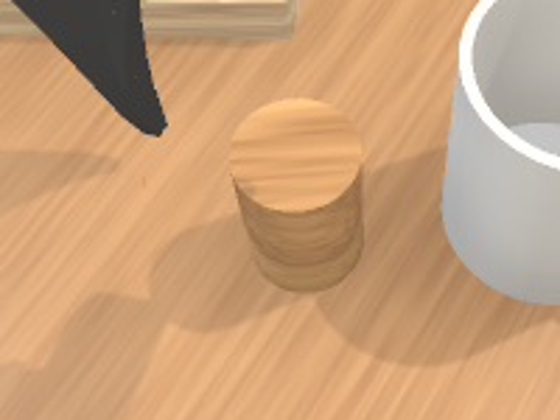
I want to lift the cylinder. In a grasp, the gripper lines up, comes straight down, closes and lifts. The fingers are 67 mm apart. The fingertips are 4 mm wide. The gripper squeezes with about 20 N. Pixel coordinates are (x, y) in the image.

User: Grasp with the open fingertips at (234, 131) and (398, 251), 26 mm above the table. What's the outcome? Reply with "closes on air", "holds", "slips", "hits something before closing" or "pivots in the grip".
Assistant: holds
